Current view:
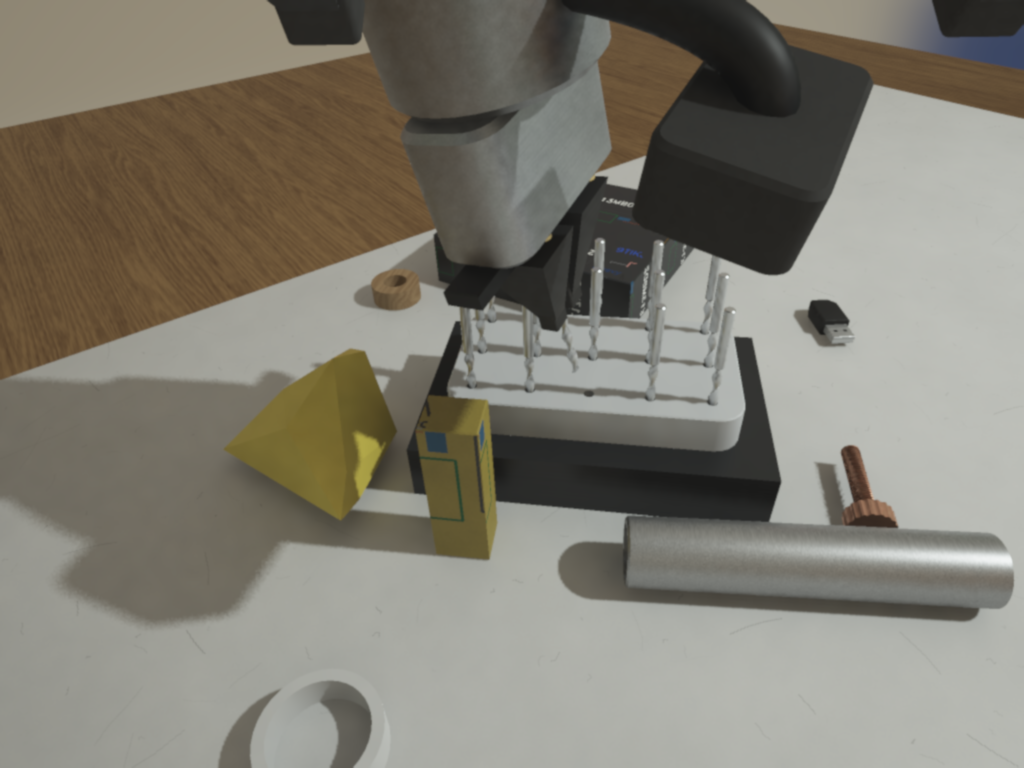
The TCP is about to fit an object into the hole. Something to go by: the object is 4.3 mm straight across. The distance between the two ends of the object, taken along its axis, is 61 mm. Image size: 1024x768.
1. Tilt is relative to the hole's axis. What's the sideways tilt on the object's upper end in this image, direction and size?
Left, 12°

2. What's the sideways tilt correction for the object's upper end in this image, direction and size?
Right, 12°

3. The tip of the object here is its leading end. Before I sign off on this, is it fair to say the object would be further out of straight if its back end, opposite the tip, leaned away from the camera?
No

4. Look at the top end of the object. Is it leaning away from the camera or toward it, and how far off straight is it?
Toward the camera, 7 degrees

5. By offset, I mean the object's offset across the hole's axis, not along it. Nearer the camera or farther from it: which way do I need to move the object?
Nearer the camera.

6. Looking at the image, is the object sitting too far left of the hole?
Yes

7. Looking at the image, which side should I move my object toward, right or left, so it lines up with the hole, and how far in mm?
Right, 6 mm

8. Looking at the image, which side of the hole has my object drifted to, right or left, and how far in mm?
Left, 6 mm
